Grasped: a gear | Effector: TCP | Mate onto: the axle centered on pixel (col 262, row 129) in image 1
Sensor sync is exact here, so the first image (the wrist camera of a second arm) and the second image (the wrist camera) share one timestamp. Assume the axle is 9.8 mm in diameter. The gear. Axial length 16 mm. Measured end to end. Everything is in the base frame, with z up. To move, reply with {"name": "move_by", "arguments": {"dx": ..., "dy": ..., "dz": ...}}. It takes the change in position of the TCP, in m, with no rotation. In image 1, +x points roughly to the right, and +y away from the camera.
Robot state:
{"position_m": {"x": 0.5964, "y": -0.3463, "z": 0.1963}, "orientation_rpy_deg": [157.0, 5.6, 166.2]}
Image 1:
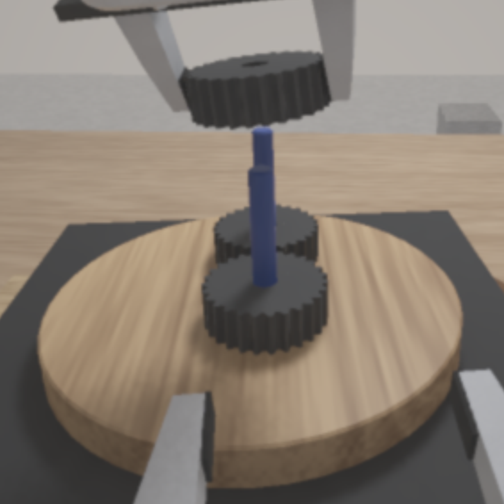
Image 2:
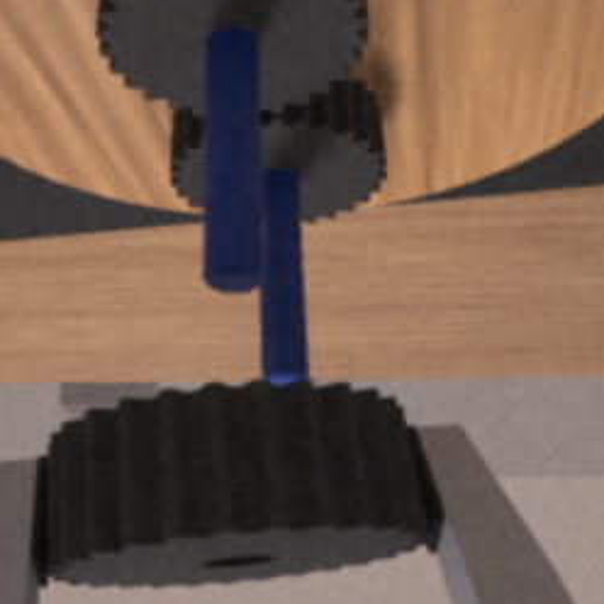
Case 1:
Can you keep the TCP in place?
{"name": "move_by", "arguments": {"dx": 0.0000, "dy": 0.0000, "dz": 0.0000}}
